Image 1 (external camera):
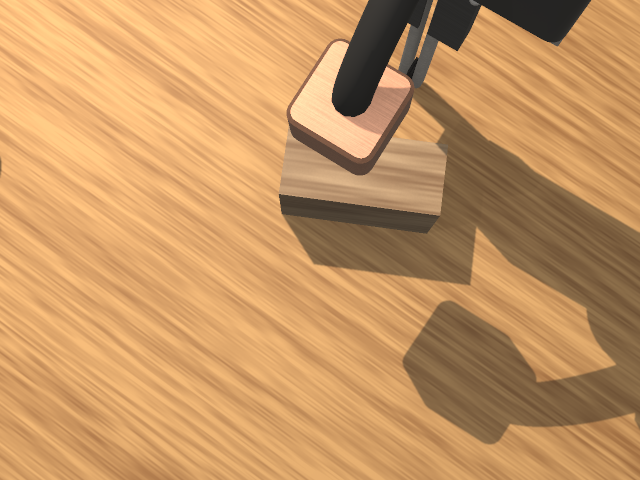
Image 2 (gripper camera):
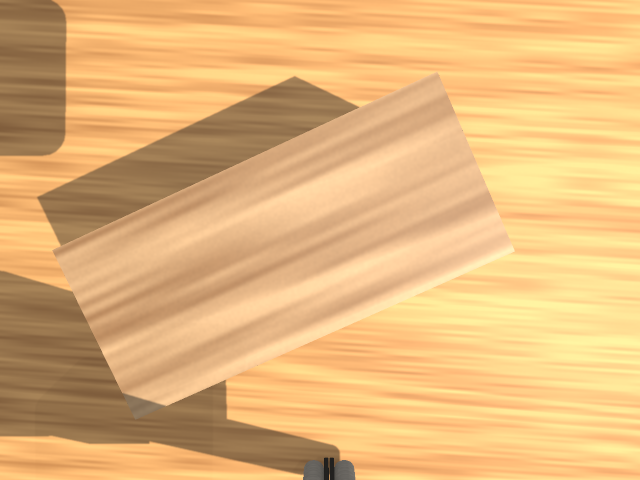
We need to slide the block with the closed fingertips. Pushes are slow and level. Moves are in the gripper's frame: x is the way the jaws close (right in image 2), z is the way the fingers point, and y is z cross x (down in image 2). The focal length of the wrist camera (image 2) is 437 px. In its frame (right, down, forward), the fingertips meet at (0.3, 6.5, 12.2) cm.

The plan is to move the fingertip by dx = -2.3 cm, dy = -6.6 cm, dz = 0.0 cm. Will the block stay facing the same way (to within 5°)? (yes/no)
no
